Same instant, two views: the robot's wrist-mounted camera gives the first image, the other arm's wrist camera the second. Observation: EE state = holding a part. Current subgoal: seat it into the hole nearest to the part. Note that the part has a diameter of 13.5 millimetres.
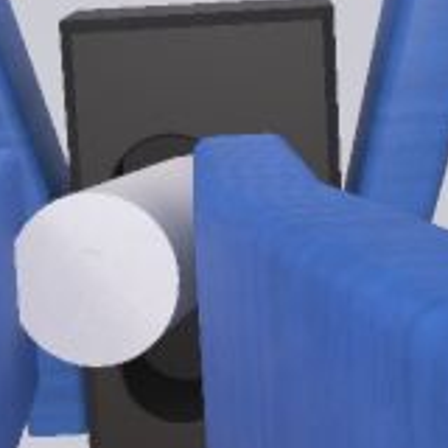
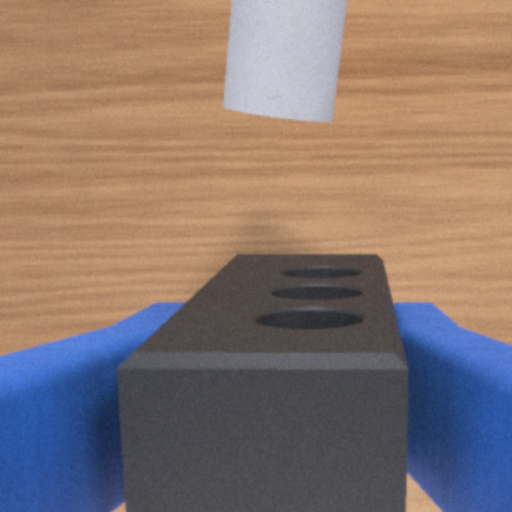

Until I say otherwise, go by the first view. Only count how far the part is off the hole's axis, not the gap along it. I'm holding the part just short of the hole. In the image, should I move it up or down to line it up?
down

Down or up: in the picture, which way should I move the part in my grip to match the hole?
down

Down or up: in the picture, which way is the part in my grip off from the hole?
up

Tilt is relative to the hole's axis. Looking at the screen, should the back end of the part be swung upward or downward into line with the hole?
downward

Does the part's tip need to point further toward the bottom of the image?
No

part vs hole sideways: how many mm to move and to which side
3.4 mm, left

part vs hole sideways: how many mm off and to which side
3.4 mm, right

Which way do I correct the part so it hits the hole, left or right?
left

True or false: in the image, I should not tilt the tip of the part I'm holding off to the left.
False

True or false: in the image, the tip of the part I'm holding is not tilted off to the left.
True
